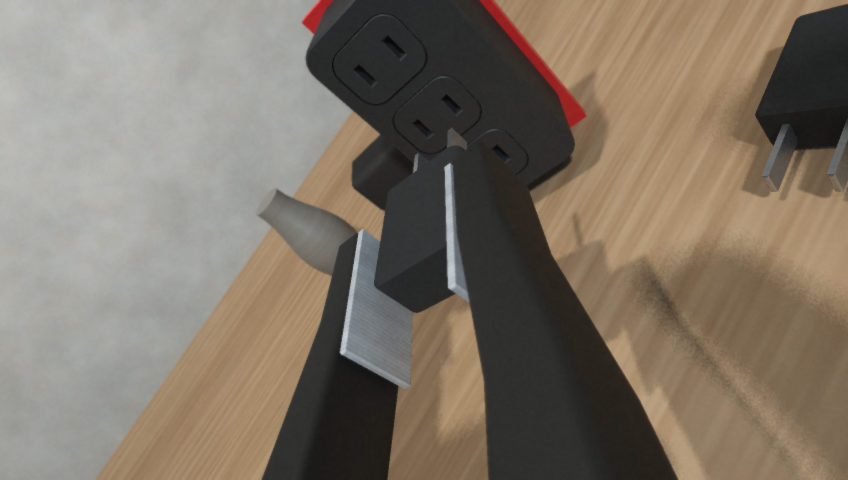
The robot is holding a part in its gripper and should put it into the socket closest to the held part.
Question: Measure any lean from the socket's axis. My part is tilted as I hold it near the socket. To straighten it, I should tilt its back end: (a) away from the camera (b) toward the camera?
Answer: b
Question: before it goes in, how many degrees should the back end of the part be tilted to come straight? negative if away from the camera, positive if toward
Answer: +3°
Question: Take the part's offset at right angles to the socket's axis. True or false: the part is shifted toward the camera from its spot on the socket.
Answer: True
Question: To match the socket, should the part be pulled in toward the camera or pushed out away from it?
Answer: Pushed out
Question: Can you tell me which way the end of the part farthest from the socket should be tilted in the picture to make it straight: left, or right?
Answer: Right
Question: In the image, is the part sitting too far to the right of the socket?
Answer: Yes
